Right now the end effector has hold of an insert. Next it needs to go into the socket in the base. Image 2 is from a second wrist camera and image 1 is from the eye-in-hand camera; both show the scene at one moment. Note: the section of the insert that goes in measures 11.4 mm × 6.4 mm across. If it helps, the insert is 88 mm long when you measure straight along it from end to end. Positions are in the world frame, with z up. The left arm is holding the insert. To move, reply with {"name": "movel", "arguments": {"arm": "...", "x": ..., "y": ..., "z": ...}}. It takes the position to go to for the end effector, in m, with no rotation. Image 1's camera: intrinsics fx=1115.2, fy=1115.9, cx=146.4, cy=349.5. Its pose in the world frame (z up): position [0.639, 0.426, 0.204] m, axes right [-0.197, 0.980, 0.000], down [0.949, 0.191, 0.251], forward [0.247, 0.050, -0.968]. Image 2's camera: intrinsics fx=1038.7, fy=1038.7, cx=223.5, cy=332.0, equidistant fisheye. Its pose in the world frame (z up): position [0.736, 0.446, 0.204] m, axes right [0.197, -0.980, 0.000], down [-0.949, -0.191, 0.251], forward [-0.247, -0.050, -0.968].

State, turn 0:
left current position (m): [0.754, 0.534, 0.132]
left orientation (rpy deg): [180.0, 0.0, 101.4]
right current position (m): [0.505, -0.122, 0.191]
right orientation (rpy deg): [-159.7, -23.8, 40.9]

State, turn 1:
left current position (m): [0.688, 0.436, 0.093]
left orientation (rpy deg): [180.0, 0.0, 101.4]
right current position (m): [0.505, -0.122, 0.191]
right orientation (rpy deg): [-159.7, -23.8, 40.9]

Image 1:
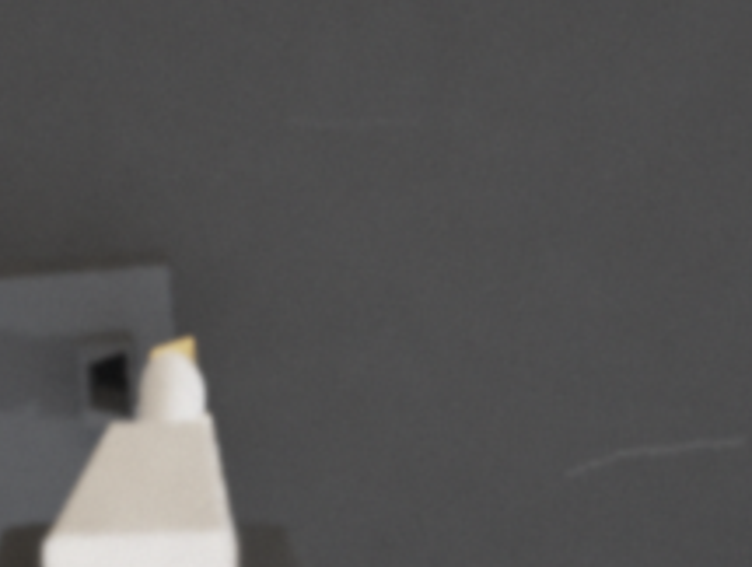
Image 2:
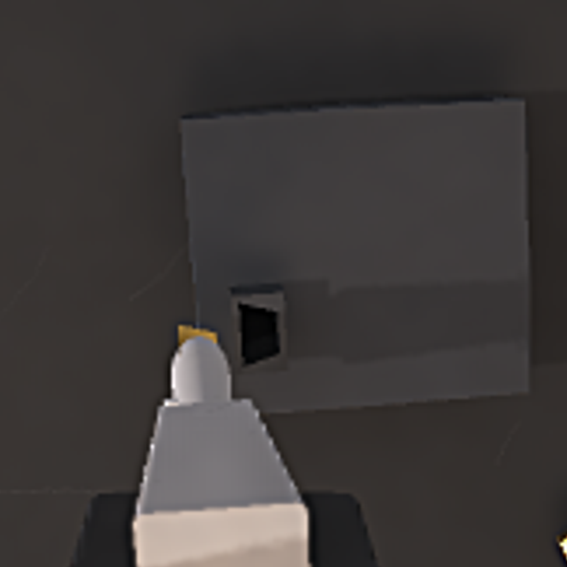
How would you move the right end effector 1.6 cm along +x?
{"name": "movel", "arguments": {"arm": "right", "x": 0.521, "y": -0.122, "z": 0.191}}
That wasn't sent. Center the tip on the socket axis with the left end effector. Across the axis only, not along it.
{"name": "movel", "arguments": {"arm": "left", "x": 0.693, "y": 0.426, "z": 0.093}}
